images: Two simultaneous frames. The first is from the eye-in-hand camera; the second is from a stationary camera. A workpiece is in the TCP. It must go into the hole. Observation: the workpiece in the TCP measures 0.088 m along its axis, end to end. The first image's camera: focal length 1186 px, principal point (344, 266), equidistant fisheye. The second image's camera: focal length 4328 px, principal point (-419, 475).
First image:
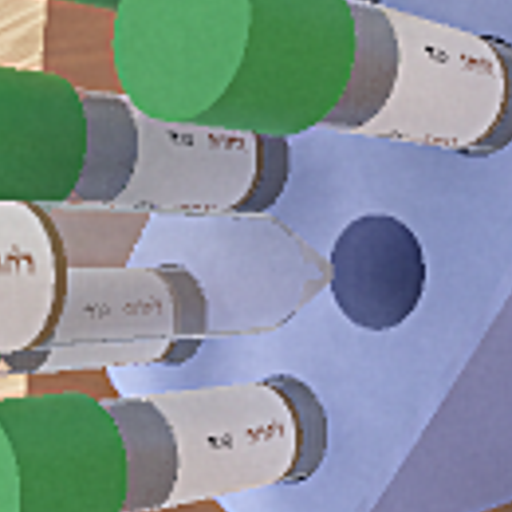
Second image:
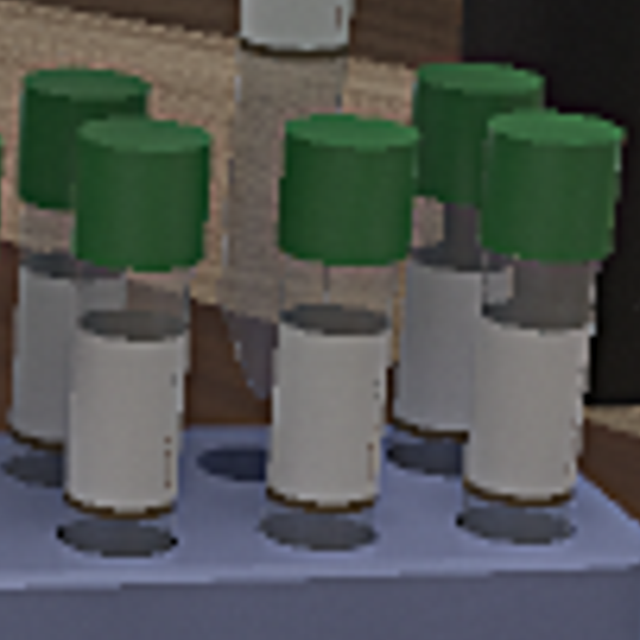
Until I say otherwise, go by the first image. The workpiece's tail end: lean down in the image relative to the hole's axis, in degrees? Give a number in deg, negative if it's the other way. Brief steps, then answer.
Tip at (322, 272)
30 mm back along its center line: (131, 274)
If it were straight, that would be at (131, 274)
The difference has a component of 0.0 px up in the image
At about 10.55 px/mm, that's 0.0 / 10.55 = 0.0 mm
Its tail end leans asin(0.0 / 30) = 0° that way
=> 0
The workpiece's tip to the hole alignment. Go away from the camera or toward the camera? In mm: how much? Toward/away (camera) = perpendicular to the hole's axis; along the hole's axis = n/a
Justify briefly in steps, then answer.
The first image: tip at (322, 272), hole at (375, 272)
The second image: tip at (264, 393), hole at (252, 464)
Let g be the gap along the axis, d the offset away from the first image's camera, and s the offset downward in the first image
s ≈ 0.0 mm
In the first image it looks 6.1 mm out along the axis: 0.57 g + 0.82 d = 6.1
In the second image it looks 8.9 mm out along the axis: 0.95 g - 0.18 d + 0.26 s = 8.9
Solving: g = 9.5 mm, d = 0.8 mm
=> toward, 0.8 mm
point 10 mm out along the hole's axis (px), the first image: (325, 272)
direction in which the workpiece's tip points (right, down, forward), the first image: [0.59, 0.00, 0.81]
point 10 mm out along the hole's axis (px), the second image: (258, 388)
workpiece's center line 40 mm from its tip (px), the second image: (290, 78)
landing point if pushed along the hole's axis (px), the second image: (258, 466)
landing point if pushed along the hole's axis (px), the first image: (369, 271)
